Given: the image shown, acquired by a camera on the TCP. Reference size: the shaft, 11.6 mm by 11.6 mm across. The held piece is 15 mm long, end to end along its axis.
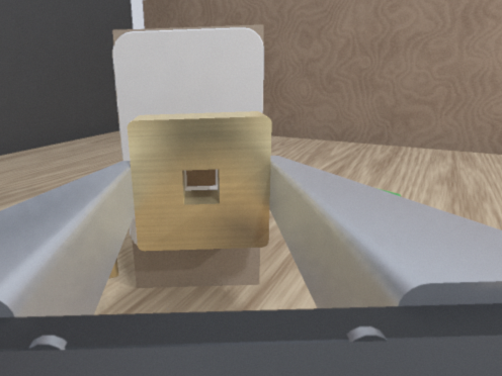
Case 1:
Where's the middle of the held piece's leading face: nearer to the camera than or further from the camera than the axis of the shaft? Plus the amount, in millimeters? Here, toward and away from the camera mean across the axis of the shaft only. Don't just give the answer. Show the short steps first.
Leading end at (200, 174), shaft at (201, 172)
Gap along the axis ≈ 4.2 mm
Pushed straight on, it lands at (200, 171)
Its miss has a component of 0.5 px nearer to the camera
Scale that way ≈ 2.46 px/mm
Offset = 0.5 / 2.46 = 0.2 mm
Answer: 0.2 mm nearer
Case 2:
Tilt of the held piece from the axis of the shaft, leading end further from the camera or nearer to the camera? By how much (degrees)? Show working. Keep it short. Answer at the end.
Leading end at (200, 174)
10 mm back along its center line: (201, 182)
If it were straight, that would be at (201, 182)
The difference has a component of 0.0 px further from the camera
At about 2.71 px/mm, that's 0.0 / 2.71 = 0.0 mm
Its back end leans asin(0.0 / 10) = 0° that way
Answer: 0°
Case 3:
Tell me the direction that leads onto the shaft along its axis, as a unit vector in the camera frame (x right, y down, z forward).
[0.00, -0.26, 0.96]
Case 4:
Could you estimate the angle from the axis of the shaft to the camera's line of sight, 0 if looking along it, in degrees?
16
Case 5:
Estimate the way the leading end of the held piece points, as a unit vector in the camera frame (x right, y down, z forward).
[0.00, -0.27, 0.96]
